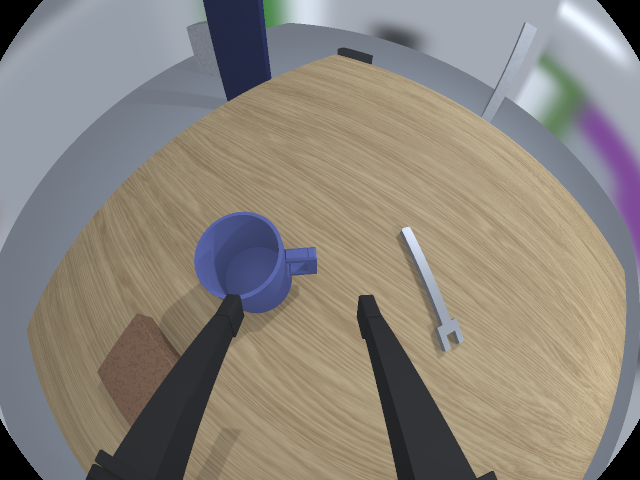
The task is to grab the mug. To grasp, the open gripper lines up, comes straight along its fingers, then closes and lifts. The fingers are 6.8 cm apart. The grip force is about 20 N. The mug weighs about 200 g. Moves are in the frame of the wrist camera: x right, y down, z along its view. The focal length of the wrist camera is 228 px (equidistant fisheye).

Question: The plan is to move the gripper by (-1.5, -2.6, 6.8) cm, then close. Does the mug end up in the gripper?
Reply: Yes.
